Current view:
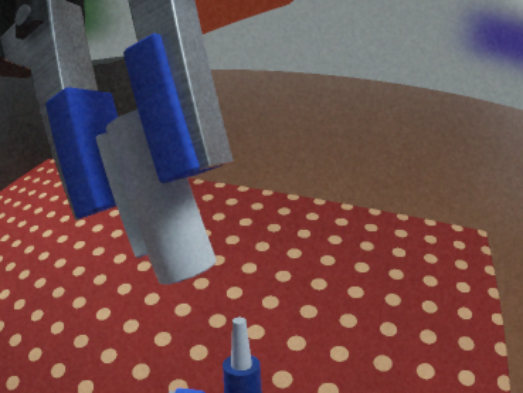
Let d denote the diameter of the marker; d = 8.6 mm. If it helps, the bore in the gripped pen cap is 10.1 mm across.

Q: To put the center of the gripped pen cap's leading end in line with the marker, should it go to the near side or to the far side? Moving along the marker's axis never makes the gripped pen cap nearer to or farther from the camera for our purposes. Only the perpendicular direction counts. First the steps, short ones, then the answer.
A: Leading end at (187, 272), marker at (239, 320)
Gap along the axis ≈ 8.8 mm
Pushed straight on, it lands at (191, 312)
Its miss has a component of 10.3 px to the far side
Scale that way ≈ 2.43 px/mm
Offset = 10.3 / 2.43 = 4.2 mm
Final answer: near side
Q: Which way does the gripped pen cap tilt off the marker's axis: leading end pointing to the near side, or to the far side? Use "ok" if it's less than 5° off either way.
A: near side
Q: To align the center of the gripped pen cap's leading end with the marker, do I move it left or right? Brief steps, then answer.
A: Leading end at (187, 272), marker at (239, 320)
Gap along the axis ≈ 8.8 mm
Pushed straight on, it lands at (191, 312)
Its miss has a component of 47.2 px left
Scale that way ≈ 5.07 px/mm
Offset = 47.2 / 5.07 = 9.3 mm
Final answer: right
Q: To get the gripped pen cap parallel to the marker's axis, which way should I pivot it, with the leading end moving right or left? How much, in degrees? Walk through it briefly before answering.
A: Leading end at (187, 272)
30 mm back along its center line: (136, 122)
If it were straight, that would be at (183, 109)
The difference has a component of 49.6 px left
At about 5.35 px/mm, that's 49.6 / 5.35 = 9.3 mm
Its rear end leans asin(9.3 / 30) = 18° that way, so its leading end points right
Final answer: 18° left
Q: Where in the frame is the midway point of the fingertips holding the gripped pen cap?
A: (149, 191)
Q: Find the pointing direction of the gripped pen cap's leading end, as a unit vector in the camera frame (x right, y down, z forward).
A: [0.30, 0.93, 0.20]
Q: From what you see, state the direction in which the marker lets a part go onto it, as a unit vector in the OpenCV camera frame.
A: [-0.03, 0.97, 0.25]
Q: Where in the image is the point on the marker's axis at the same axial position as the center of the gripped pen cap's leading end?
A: (237, 278)
